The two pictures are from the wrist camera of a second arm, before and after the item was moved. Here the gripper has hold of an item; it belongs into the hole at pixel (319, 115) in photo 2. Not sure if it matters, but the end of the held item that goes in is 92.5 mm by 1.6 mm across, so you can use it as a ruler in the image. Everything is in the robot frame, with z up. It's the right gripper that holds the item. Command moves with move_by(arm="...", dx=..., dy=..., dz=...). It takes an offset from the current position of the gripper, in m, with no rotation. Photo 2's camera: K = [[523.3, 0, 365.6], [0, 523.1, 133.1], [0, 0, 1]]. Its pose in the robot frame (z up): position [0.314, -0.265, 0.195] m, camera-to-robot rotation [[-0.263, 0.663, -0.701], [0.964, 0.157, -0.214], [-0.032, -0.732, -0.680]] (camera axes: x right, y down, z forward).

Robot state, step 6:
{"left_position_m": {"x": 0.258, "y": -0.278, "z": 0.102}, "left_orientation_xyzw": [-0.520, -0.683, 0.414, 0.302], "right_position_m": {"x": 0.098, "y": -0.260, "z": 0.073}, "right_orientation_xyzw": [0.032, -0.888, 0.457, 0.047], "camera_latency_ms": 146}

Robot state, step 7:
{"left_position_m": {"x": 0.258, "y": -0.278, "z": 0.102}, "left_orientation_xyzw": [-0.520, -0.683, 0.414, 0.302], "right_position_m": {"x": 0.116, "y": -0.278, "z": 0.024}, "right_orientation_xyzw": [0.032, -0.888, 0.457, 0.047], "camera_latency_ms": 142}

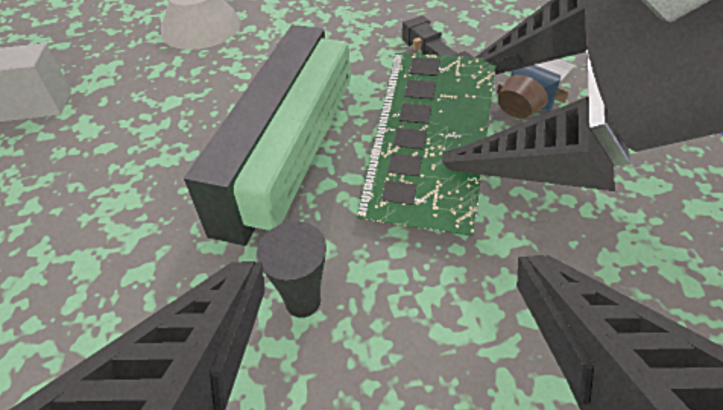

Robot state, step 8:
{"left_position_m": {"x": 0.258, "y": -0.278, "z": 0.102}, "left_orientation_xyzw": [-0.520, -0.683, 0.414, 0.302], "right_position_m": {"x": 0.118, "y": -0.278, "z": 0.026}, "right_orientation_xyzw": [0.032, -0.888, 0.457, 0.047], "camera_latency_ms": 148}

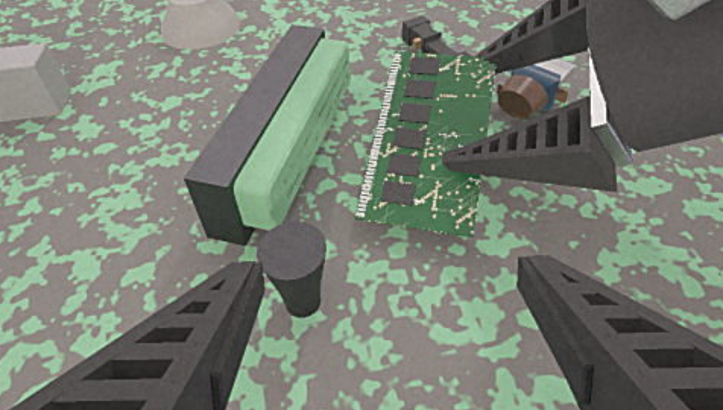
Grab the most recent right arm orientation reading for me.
[0.032, -0.888, 0.457, 0.047]
